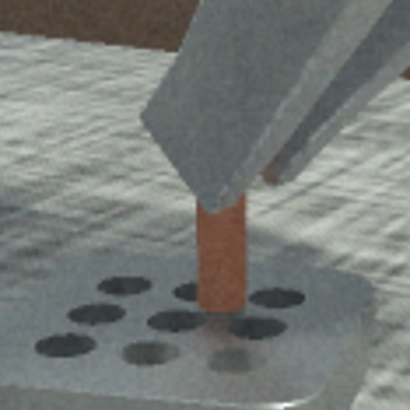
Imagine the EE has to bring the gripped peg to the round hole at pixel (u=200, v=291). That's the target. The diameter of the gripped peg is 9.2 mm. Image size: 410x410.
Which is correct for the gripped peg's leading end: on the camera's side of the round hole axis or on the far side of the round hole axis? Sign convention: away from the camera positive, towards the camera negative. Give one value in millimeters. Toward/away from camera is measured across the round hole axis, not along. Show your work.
Tip at (222,302), round hole at (200,291)
Gap along the axis ≈ 1.2 mm
Pushed straight in, it lands at (222,308)
Its miss has a component of 17.5 px towards the camera
Scale that way ≈ 1.91 px/mm
Offset = 17.5 / 1.91 = 9.2 mm
Final answer: -9.2
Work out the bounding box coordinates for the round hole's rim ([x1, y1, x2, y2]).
[172, 282, 228, 301]
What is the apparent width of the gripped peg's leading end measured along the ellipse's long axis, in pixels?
49 px
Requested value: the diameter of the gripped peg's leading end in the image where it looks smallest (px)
18 px
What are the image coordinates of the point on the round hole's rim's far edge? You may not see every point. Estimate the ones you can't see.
(200,282)
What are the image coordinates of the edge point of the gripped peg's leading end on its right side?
(247,302)
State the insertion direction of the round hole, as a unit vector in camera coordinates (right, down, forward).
[-0.01, 0.97, 0.23]
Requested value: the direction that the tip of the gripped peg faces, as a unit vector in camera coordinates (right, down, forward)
[-0.01, 0.97, 0.23]
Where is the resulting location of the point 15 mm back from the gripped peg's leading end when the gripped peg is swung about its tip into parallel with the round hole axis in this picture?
(222,226)
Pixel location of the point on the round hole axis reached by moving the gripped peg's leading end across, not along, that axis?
(200,286)
